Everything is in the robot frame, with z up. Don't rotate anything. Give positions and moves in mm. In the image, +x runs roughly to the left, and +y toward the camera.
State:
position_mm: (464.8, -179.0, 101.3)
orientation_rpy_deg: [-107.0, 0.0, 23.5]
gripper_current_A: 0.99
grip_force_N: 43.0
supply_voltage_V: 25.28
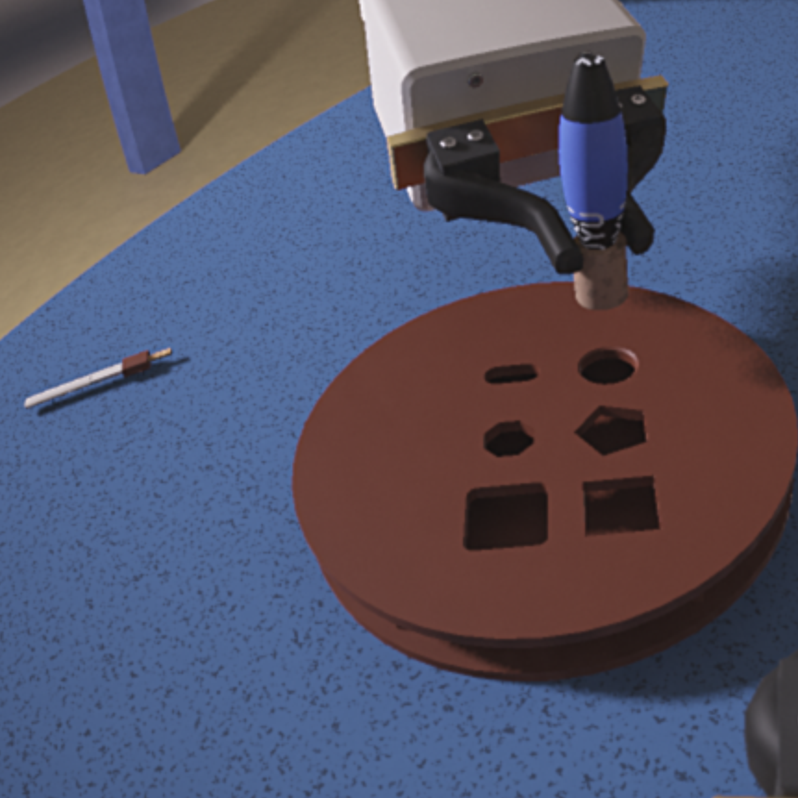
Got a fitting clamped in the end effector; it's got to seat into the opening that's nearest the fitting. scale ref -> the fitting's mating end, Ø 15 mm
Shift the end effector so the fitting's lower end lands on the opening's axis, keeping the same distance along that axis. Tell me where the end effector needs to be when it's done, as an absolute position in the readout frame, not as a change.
(464.8, -179.0, 101.3)
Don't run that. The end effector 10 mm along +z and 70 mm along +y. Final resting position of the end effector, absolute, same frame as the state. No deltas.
(464.8, -109.0, 111.3)
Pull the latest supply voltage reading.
25.28 V
